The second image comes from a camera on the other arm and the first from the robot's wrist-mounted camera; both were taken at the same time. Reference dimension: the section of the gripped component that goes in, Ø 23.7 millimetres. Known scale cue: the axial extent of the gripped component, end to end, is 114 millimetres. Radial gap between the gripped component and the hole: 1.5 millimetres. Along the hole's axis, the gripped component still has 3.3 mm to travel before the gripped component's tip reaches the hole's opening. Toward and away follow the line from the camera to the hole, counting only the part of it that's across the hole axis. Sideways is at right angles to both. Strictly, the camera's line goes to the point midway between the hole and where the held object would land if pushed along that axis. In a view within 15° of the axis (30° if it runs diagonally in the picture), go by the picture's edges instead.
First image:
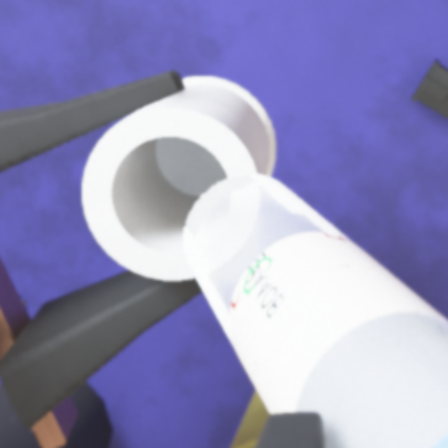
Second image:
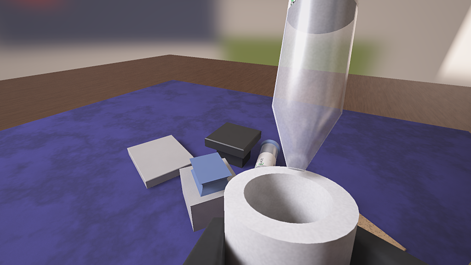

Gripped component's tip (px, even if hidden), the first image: (219, 203)
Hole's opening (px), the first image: (171, 194)
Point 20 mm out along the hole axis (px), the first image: (153, 220)
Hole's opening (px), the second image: (286, 193)
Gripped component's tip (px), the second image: (295, 169)
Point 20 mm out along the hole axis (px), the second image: (291, 131)
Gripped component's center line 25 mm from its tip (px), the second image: (306, 100)
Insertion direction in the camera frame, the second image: [0.00, 0.96, 0.27]
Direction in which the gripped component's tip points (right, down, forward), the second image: [-0.17, 0.99, -0.03]
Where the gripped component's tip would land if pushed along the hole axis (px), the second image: (294, 177)
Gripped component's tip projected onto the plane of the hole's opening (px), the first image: (221, 199)
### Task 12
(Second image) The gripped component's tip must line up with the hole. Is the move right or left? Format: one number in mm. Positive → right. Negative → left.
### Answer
-2
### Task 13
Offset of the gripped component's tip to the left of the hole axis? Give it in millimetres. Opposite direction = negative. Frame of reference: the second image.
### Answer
-2
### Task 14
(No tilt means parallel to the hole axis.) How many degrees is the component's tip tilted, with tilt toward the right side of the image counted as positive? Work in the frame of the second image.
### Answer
-4.1°
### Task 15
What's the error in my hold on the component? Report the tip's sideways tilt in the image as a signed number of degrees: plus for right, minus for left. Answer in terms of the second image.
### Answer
-4.1°
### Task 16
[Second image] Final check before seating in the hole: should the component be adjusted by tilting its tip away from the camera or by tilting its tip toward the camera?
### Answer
It should be adjusted by tilting its tip 19.4° away from the camera.
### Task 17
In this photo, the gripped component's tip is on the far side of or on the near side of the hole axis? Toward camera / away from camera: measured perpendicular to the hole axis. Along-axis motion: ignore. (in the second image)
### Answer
Far side
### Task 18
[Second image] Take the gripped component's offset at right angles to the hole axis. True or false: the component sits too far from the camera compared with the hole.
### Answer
True
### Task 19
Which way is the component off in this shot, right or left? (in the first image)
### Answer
It's off to the right.
